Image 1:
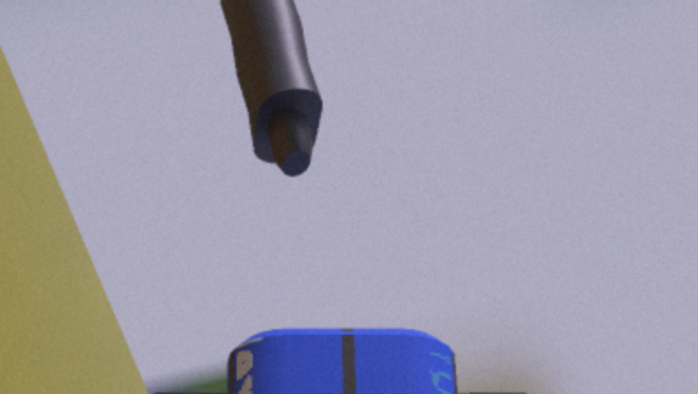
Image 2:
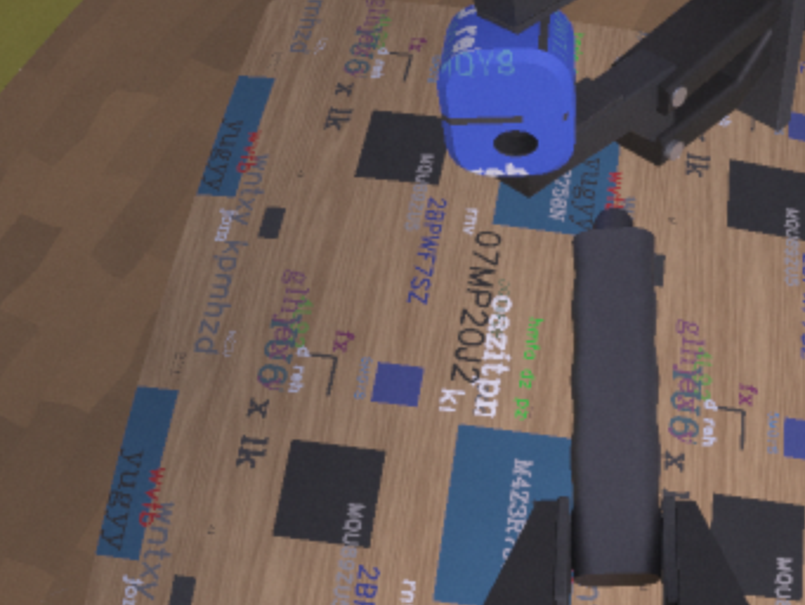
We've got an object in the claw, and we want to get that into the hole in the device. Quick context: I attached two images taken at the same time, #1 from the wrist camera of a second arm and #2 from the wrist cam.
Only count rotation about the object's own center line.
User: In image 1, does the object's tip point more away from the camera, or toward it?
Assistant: Toward
